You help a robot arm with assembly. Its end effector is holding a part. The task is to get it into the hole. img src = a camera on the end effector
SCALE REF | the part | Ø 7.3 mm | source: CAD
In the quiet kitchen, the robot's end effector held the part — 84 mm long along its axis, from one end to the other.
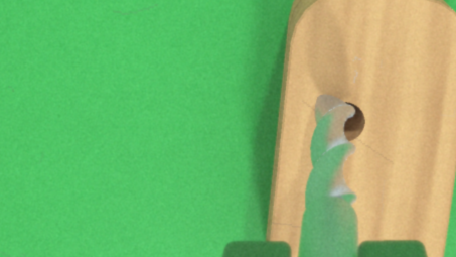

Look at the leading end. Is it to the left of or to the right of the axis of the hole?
left
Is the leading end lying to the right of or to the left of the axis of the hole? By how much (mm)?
left, 1.0 mm
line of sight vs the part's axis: 18°
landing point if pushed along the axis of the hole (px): [334, 102]
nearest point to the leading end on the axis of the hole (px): [345, 125]
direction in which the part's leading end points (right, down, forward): [0.04, -0.21, 0.98]
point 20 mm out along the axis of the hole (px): [353, 161]
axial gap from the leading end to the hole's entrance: 1.9 mm
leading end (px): [335, 106]
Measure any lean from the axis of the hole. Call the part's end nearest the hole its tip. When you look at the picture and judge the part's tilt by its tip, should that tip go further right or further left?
The tip should go further left.
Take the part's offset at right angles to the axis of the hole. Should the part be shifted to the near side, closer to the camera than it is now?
No
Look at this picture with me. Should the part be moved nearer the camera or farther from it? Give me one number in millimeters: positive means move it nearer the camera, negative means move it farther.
-4.0 mm
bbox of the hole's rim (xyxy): [323, 101, 365, 142]
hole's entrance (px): [344, 122]
